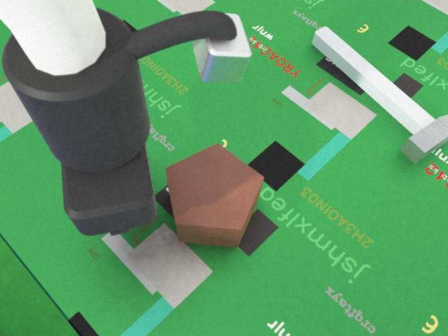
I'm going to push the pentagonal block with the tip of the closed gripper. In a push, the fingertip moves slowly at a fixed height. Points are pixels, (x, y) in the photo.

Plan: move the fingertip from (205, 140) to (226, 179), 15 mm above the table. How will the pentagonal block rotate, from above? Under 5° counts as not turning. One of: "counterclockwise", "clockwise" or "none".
clockwise
